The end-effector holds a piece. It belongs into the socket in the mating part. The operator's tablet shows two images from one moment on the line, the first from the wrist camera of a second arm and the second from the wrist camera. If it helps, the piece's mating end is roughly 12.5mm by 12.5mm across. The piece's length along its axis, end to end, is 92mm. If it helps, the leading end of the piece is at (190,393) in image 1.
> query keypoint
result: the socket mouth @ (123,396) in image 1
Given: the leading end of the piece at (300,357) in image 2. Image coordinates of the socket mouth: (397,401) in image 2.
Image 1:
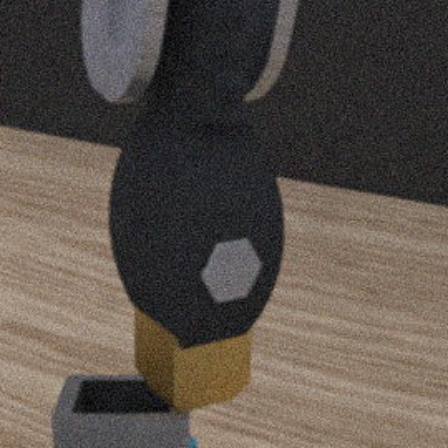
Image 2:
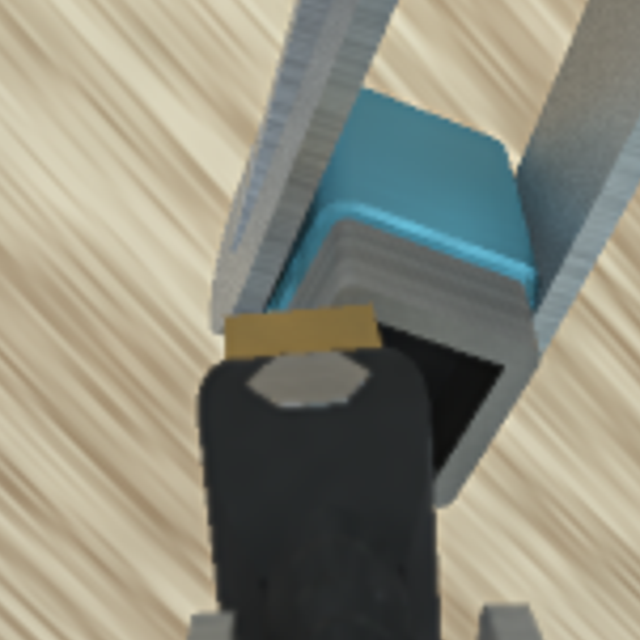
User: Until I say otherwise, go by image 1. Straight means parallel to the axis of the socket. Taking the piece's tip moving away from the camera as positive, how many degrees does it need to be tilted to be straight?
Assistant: -7°
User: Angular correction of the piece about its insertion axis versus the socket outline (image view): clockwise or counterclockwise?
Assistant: clockwise
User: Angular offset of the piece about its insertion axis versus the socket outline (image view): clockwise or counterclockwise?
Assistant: counterclockwise
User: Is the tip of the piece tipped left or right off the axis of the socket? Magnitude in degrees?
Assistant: 1° left
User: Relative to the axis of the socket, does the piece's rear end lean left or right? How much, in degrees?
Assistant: 1° right
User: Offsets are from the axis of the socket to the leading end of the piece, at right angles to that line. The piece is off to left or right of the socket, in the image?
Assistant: Right
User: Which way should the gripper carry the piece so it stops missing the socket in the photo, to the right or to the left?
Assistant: It should carry it to the left.
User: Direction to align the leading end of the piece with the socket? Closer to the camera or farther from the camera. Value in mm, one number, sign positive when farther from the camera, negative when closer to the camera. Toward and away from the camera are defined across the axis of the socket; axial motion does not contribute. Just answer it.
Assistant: 1.9
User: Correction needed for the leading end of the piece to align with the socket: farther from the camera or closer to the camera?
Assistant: farther
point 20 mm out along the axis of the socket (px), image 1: (119,269)
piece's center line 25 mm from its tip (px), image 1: (192,234)
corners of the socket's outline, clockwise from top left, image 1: (82,380), (170,379), (170,413), (71,413)
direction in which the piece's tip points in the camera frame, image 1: [0.01, 0.99, 0.12]
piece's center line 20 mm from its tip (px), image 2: (316,476)
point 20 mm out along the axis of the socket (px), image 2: (415,545)
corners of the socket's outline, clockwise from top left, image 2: (359,315), (506,366), (434,482), (291,434)
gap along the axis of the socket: 0.9 mm
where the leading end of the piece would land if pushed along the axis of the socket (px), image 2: (300,351)
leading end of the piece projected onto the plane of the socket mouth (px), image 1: (190,398)
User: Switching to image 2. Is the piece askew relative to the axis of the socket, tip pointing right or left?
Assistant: left
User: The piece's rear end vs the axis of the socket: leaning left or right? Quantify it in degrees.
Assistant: 2° right
